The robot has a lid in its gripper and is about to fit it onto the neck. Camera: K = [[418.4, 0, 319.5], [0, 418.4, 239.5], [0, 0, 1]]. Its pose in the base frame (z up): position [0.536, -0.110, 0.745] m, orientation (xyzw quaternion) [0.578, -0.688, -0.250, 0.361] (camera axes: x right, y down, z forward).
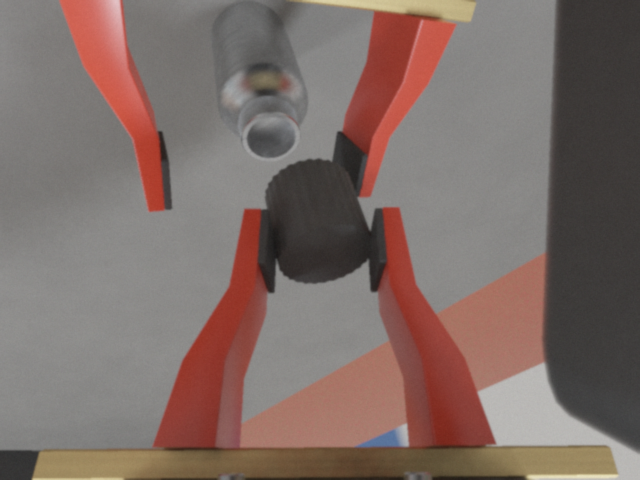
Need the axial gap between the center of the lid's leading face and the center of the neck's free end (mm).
29.6

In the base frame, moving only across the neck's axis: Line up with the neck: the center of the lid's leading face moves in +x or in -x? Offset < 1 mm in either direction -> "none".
none

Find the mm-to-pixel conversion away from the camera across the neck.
2.3

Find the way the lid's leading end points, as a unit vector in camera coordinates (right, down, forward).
[-0.22, -0.78, 0.59]

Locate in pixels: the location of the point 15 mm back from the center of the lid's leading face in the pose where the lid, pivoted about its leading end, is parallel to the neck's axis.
(318, 227)

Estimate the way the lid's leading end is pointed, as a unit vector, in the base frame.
[0.03, 0.01, -1.00]

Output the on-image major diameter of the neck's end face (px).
58

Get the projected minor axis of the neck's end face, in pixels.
47

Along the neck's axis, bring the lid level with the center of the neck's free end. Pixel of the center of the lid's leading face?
(292, 135)

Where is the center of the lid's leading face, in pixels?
(308, 192)

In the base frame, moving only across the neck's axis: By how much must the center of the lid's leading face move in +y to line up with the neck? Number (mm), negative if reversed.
7.7

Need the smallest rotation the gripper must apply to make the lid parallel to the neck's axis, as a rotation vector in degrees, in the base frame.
[-1, 2, 0]

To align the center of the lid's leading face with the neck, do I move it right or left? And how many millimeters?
7.7 mm left

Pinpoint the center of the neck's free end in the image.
(271, 138)

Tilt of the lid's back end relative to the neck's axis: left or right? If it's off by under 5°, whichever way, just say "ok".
ok

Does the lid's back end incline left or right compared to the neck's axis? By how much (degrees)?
0°
